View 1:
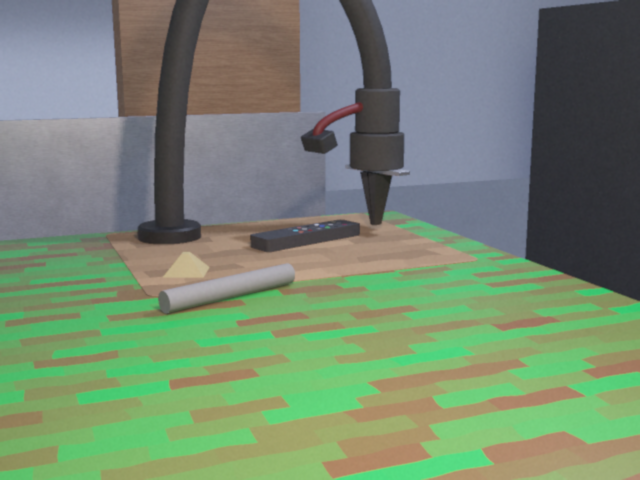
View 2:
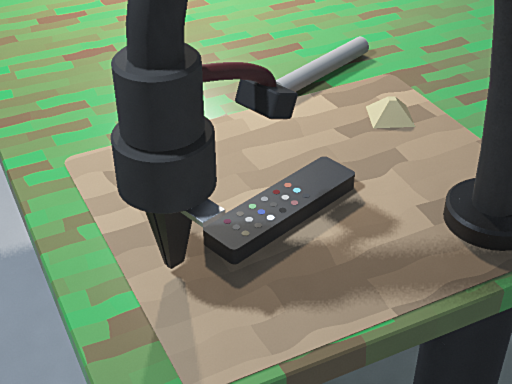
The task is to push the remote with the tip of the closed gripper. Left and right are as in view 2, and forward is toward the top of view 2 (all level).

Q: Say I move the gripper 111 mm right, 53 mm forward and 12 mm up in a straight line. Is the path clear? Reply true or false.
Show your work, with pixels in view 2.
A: Path of the gripper's tip: [174, 263] to [299, 215]
Height above the table: 8 mm to 20 mm
After 36 mm, a finger hits the remote at [220, 241].
Answer: false
